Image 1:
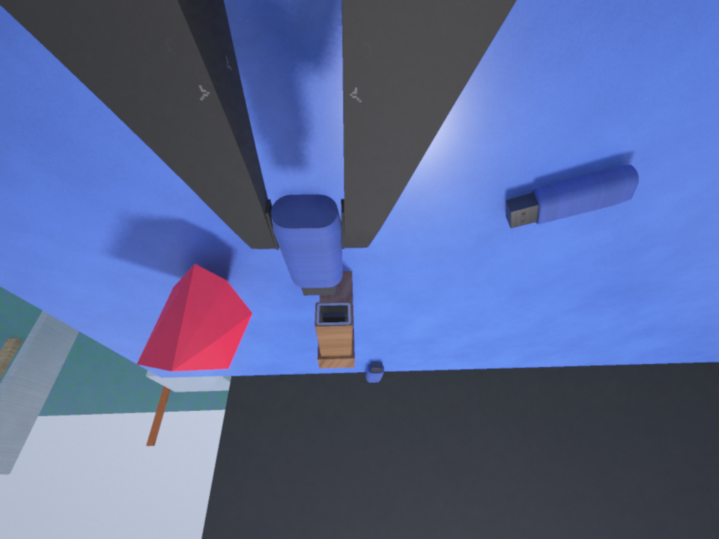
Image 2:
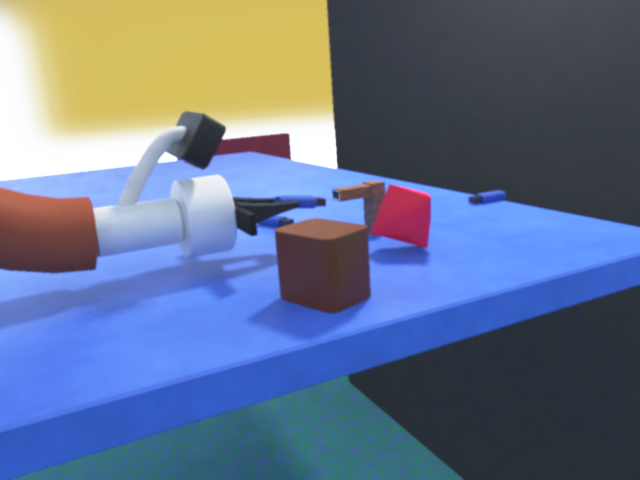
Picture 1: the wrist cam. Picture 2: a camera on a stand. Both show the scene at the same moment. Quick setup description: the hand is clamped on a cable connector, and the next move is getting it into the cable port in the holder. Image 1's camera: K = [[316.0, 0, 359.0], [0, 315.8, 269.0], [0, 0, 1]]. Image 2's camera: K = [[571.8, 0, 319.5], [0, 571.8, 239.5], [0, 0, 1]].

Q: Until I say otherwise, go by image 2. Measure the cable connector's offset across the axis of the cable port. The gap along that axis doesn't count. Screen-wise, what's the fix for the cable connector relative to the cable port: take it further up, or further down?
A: Take it further up on the screen.

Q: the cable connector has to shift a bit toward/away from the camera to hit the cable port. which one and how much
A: away, 4 mm

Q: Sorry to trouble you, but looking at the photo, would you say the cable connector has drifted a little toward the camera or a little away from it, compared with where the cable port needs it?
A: toward

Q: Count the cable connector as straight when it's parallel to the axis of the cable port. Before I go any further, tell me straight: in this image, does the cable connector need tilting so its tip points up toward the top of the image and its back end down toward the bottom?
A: Yes

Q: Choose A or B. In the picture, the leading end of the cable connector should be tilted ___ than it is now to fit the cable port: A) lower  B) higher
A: B

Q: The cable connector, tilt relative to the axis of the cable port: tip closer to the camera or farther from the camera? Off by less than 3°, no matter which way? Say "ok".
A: ok

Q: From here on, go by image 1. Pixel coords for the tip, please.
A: (319, 286)

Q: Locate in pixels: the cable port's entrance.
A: (333, 313)

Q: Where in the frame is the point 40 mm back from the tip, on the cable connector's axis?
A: (308, 228)

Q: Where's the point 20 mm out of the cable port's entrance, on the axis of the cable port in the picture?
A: (331, 290)

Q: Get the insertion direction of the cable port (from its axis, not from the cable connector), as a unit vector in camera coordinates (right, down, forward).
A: [-0.03, 0.56, 0.83]

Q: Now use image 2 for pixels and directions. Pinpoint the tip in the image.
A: (323, 201)

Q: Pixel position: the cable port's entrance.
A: (335, 195)

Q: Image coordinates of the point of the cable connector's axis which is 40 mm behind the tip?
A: (285, 202)

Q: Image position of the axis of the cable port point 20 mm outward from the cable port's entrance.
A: (318, 198)

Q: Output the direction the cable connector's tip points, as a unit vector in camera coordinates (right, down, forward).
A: [0.89, -0.04, 0.45]

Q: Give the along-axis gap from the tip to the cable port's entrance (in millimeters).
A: 17 mm

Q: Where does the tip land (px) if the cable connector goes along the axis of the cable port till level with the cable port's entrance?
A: (338, 199)

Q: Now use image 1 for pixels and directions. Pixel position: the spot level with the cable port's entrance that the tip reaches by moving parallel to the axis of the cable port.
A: (322, 306)

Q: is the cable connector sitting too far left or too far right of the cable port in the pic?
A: too far left
